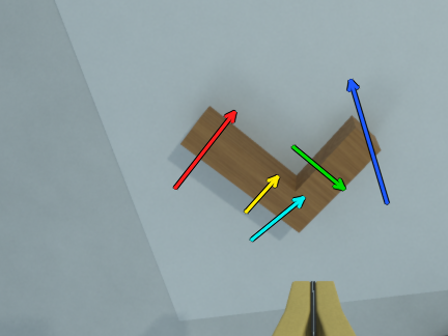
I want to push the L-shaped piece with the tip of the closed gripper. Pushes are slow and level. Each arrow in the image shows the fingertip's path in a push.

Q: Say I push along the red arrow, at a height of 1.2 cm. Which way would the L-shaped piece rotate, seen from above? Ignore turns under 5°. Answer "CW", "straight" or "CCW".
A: CW
